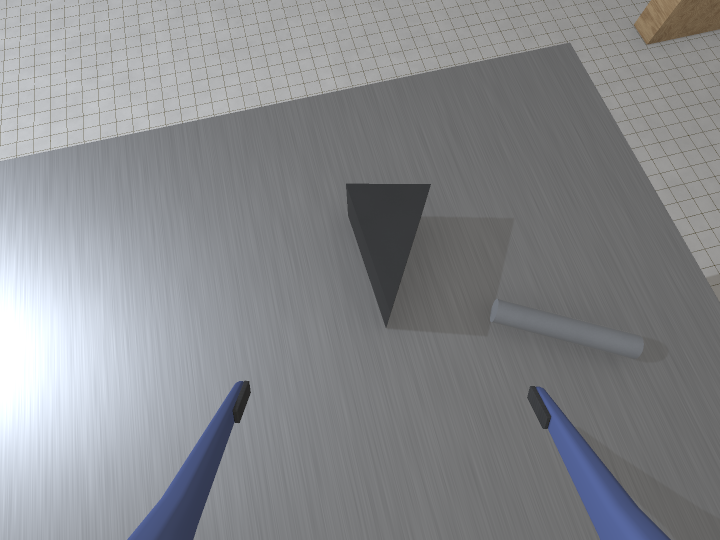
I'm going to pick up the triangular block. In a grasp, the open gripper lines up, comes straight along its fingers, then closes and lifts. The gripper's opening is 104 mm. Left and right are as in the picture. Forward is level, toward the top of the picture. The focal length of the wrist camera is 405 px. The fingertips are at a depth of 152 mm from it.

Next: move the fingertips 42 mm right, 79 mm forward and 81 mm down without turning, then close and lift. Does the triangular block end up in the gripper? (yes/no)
yes

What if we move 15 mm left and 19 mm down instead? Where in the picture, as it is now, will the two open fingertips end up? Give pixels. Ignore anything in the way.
(225, 390) and (473, 394)

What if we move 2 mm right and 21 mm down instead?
(269, 389) and (514, 393)
